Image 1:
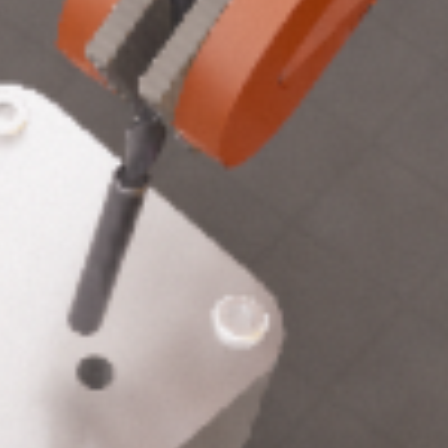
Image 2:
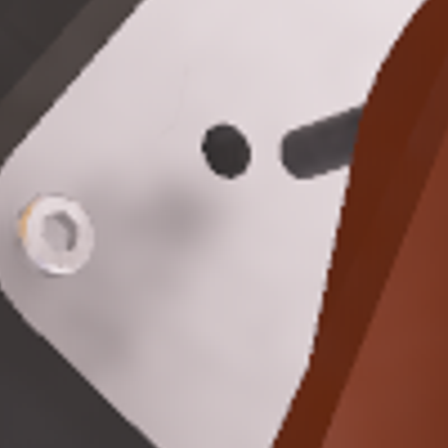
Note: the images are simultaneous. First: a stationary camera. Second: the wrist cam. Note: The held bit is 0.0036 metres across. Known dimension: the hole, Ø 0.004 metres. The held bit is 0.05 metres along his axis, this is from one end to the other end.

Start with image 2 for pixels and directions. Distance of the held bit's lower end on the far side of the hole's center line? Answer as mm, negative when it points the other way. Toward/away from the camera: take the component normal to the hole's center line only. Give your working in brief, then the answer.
Image 2: leading end at [300, 154], hole at [226, 150]
Image 1: leading end at [83, 322], hole at [95, 372]
Let g be the gap along the axis, d the offset away from image 2's camera, and s the offset downward in image 2
s ≈ 2.4 mm
In image 2 it looks 4.4 mm out along the axis: 0.56 g + 0.83 d - 0.01 s = 4.4
In image 1 it looks 4.4 mm out along the axis: 0.51 g - 0.49 d + 0.7 s = 4.4
Solving: g = 6.3 mm, d = 1.1 mm
Final answer: 1.1
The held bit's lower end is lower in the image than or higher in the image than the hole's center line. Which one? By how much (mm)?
lower, 2.4 mm
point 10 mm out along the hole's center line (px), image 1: [108, 319]
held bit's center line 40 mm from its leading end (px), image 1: [175, 45]
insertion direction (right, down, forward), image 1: [-0.08, 0.54, 0.84]
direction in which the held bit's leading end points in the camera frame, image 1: [-0.16, 0.60, 0.79]
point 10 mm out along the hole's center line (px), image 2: [302, 114]
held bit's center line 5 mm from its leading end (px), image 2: [335, 142]
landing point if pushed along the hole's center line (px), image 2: [252, 176]
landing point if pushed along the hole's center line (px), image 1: [76, 355]
